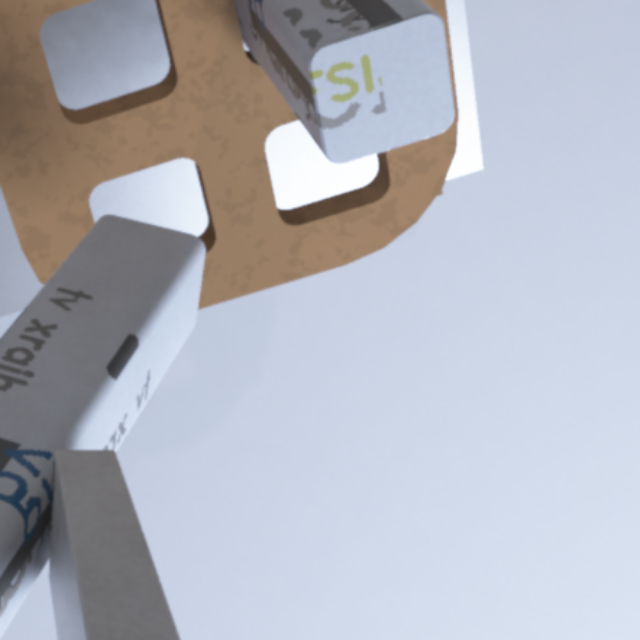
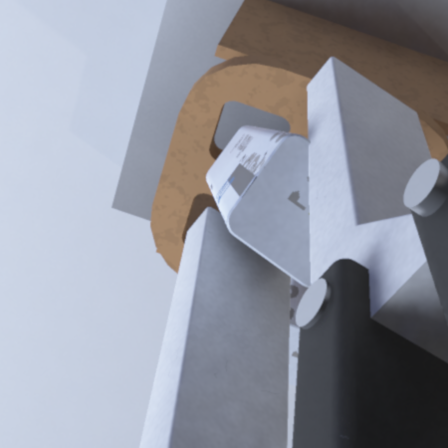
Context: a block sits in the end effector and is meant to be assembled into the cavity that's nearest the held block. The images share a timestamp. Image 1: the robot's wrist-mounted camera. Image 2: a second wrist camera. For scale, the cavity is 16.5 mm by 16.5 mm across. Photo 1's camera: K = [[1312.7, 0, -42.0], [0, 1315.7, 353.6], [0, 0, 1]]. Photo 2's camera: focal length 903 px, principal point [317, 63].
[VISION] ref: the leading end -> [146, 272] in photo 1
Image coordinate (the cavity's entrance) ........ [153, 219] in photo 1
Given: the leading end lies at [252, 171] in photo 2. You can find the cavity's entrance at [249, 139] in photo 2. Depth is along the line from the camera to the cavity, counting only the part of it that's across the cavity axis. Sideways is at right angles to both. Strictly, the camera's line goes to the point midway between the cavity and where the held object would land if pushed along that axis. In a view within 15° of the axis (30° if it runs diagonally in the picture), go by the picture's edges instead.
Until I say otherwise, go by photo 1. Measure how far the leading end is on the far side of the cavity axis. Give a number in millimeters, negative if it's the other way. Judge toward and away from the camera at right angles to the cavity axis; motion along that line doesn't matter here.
-3.6
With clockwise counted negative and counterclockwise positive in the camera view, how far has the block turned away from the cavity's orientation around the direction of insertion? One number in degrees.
-19°
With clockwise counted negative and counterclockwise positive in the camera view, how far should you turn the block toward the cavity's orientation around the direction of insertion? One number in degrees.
+19°
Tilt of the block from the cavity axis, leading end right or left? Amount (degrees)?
28° right
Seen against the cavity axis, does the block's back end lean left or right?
left
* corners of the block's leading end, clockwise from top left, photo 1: [97, 210], [208, 236], [194, 333], [90, 305]
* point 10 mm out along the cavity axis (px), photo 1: [166, 252]
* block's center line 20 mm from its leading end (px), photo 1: [90, 350]
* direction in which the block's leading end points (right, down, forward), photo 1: [0.45, -0.52, 0.73]
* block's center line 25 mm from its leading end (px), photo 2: [263, 180]
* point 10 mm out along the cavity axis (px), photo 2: [241, 160]
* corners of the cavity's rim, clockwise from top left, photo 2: [224, 97], [293, 120], [273, 180], [206, 157]
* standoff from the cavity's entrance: 19.1 mm
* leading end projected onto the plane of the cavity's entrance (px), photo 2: [267, 130]
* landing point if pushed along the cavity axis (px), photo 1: [123, 208]
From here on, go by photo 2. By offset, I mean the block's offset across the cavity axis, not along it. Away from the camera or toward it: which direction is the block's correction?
Away from the camera.
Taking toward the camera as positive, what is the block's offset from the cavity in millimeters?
3.9 mm
